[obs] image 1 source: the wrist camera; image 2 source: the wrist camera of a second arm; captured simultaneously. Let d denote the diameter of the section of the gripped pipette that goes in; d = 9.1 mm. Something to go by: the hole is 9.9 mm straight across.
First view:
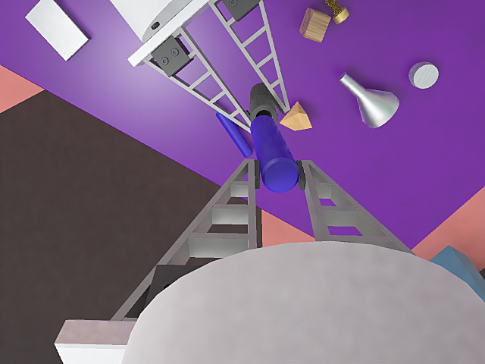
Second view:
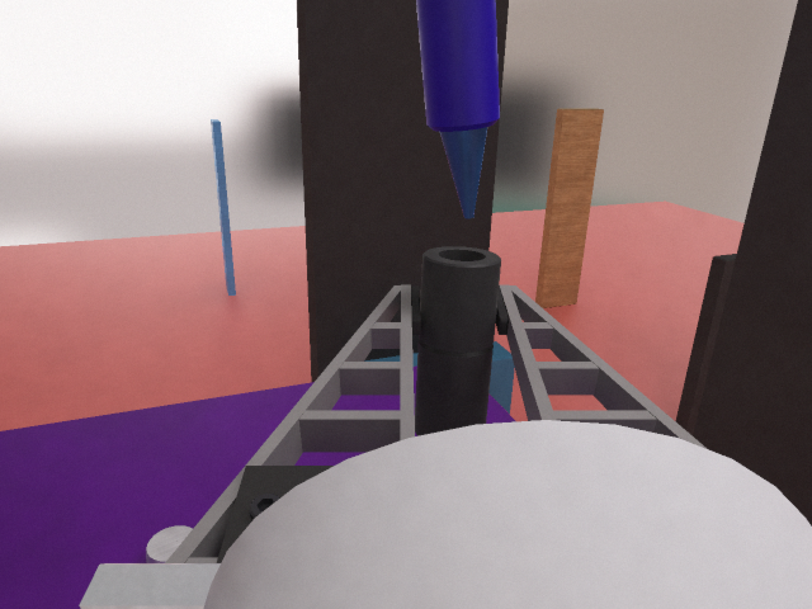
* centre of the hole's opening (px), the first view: (263, 118)
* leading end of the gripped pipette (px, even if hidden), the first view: (260, 119)
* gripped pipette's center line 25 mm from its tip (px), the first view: (264, 131)
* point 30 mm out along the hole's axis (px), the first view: (265, 140)
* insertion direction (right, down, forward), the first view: [0.02, -0.54, 0.84]
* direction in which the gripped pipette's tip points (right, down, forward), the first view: [-0.04, -0.41, 0.91]
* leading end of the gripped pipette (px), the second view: (468, 217)
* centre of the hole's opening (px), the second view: (461, 255)
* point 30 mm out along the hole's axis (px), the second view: (472, 102)
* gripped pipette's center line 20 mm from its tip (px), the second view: (462, 111)
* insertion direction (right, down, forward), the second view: [-0.04, 0.94, 0.33]
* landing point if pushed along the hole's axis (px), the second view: (465, 259)
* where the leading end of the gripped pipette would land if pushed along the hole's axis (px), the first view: (259, 113)
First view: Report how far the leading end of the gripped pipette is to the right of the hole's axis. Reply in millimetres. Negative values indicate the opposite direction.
-2.3
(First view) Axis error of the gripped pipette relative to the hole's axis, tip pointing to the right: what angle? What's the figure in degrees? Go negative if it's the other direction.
-4.3
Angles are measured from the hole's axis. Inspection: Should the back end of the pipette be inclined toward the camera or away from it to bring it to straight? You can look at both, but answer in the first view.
The back end should be inclined 8.4° away from the camera.
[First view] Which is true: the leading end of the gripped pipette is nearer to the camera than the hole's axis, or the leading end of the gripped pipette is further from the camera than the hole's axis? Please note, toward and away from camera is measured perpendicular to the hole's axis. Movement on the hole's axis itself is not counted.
nearer
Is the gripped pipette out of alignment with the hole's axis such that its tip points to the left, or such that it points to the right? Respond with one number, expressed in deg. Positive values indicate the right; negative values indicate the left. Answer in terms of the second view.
+7.5
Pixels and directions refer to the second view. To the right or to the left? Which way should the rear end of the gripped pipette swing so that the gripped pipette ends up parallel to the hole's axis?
right
